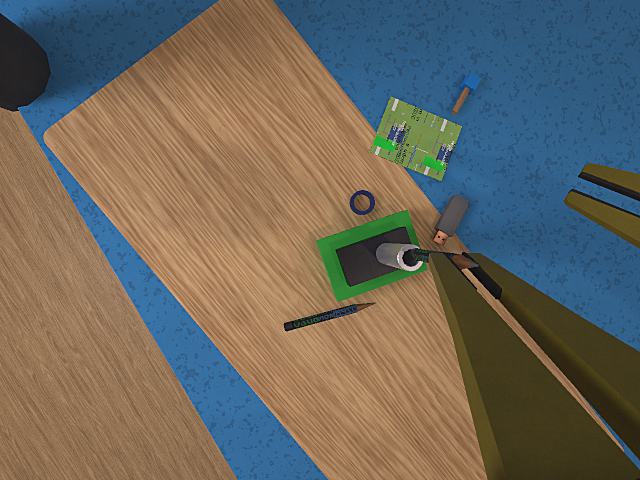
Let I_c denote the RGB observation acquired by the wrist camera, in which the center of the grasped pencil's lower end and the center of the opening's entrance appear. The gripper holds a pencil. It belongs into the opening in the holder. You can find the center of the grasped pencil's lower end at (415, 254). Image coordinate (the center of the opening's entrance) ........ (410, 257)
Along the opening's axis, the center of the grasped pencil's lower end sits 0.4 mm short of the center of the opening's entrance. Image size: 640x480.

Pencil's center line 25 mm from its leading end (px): (426, 256)
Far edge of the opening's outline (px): (418, 259)
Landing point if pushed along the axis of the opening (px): (415, 254)
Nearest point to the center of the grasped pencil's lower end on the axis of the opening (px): (411, 257)

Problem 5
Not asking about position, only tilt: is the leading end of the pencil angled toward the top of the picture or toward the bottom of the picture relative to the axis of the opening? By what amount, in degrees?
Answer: Up, 0.8°

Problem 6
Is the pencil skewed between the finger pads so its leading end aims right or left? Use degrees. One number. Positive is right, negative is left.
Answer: 0.0

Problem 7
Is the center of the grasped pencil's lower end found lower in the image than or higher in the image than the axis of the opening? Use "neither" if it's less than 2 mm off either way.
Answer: Higher

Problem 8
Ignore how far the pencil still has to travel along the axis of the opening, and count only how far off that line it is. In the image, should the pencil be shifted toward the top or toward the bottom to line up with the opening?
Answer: Toward the bottom

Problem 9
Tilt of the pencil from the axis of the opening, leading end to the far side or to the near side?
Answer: Far side
